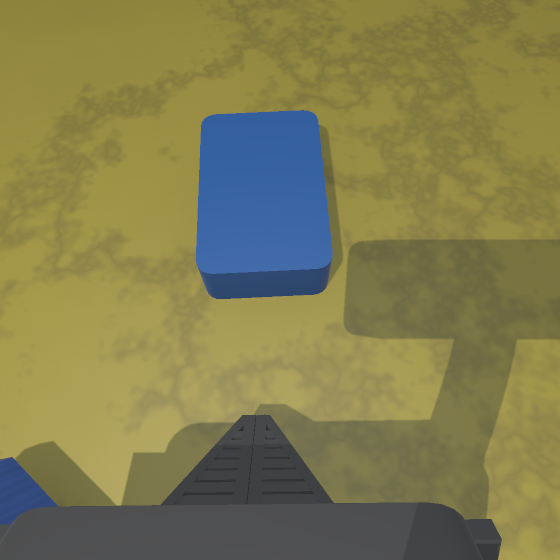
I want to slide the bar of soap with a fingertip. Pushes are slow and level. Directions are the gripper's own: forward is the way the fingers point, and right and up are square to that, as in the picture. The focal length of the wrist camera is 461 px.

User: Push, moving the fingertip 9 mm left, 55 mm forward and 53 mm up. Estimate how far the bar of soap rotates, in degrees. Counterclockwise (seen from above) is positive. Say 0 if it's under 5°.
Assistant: -10

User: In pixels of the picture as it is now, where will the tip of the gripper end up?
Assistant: (234, 223)

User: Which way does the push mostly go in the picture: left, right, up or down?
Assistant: up
